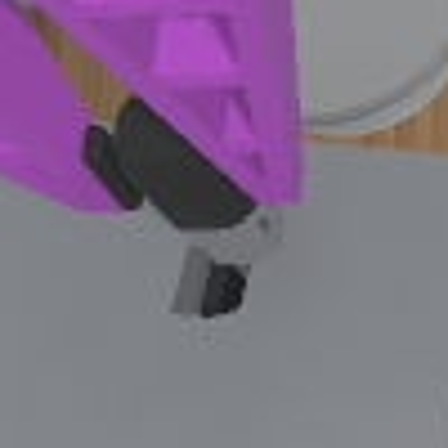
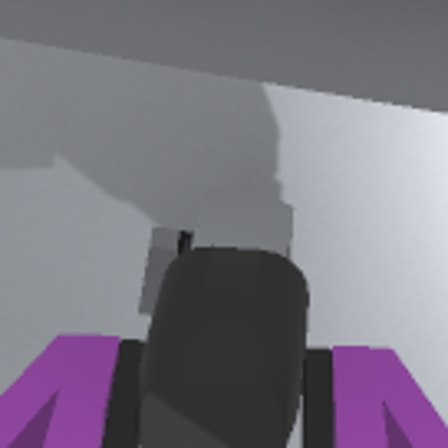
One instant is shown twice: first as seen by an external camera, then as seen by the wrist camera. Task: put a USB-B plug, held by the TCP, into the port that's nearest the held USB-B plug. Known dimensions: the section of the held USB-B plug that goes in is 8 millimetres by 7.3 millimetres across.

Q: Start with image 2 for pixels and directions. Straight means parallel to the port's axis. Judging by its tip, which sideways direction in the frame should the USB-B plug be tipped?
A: Left
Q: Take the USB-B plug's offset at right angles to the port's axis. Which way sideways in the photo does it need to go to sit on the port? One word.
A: left
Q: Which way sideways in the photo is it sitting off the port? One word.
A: right
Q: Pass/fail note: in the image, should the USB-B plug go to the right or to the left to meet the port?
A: To the left
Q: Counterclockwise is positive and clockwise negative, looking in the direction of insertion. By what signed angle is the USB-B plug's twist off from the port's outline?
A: +8°
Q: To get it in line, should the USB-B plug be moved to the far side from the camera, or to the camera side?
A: To the far side from the camera, 5.5 mm.
